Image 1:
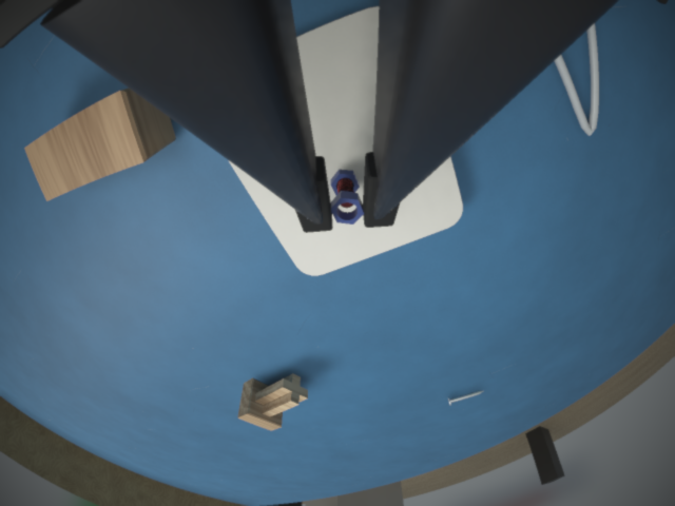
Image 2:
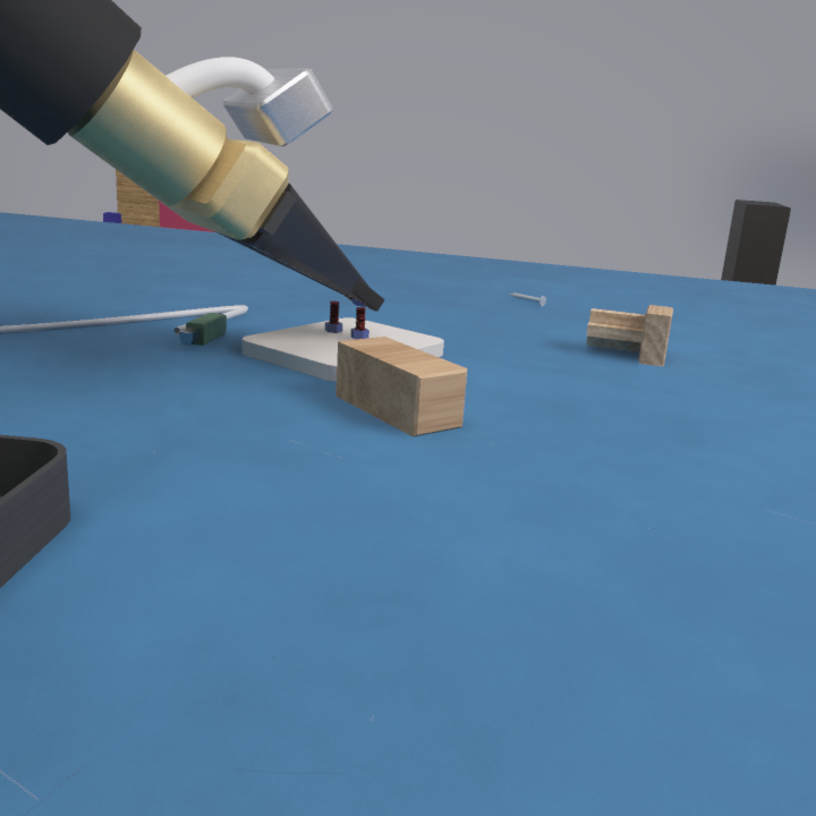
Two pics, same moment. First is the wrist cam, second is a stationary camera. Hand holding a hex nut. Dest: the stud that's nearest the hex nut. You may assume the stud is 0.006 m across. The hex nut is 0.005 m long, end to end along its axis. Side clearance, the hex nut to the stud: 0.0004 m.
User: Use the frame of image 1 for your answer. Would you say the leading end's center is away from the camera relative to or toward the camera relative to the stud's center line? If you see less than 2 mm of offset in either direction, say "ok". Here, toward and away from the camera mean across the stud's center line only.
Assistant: ok
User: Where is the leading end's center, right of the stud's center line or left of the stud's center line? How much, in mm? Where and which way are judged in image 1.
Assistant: 0.0 mm
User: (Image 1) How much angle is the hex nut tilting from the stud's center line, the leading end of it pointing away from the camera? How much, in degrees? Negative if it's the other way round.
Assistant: -3
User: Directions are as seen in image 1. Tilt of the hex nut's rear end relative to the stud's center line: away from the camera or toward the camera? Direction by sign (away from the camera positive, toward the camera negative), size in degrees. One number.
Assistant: 3
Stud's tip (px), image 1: (347, 200)
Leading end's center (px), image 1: (347, 203)
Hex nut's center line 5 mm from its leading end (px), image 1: (347, 211)
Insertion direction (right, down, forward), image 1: [-0.03, -0.59, 0.81]
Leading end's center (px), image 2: (361, 304)
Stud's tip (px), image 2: (361, 307)
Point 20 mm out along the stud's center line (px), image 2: (362, 273)
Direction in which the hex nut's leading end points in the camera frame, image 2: [-0.15, 0.93, 0.33]
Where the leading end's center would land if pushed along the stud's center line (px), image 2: (361, 307)
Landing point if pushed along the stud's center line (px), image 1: (347, 201)
